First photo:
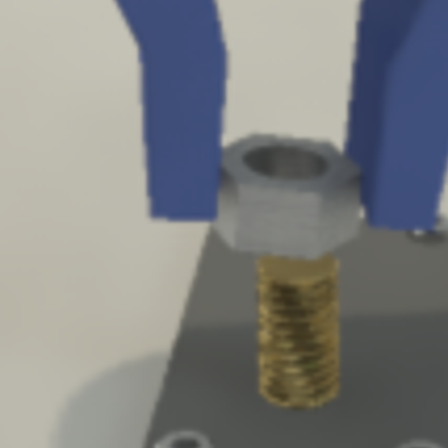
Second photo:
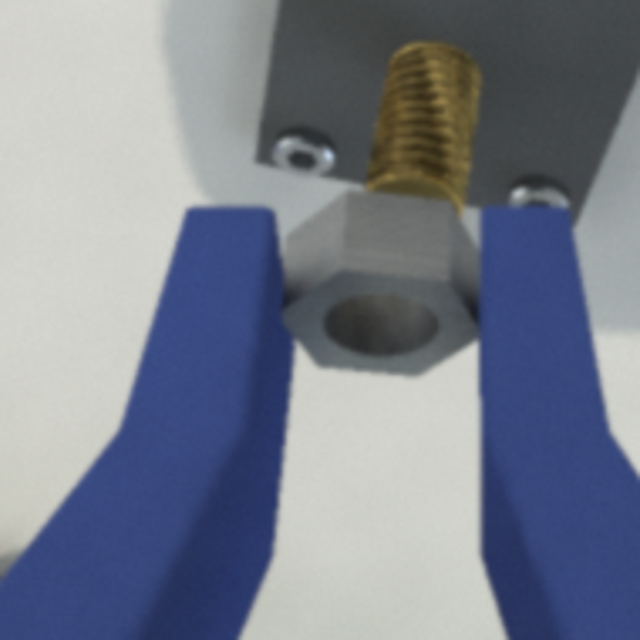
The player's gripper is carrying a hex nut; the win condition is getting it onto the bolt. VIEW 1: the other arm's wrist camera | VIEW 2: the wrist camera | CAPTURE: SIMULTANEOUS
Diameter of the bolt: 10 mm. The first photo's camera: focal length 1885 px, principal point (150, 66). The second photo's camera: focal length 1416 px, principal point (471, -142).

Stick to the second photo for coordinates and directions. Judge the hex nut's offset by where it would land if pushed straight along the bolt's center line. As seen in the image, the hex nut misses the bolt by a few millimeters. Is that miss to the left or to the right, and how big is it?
To the left, 2 mm
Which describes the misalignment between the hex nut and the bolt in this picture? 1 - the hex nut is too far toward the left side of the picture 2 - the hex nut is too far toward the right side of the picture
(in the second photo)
1
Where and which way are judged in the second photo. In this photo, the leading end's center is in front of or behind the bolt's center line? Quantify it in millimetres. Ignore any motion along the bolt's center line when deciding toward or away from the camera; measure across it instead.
0 mm
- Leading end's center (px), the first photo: (280, 227)
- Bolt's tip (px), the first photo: (297, 261)
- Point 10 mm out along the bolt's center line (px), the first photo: (295, 185)
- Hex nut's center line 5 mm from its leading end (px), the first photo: (283, 189)
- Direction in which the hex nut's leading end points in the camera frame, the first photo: [-0.06, 0.93, 0.35]
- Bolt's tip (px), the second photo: (412, 208)
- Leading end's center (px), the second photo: (385, 243)
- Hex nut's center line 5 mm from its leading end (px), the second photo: (382, 291)
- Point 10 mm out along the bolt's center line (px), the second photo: (397, 300)
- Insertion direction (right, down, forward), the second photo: [0.10, -0.64, 0.76]
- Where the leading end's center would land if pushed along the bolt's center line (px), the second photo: (392, 204)
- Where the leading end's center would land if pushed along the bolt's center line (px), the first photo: (280, 261)
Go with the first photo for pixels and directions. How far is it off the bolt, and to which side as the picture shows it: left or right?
2 mm to the left
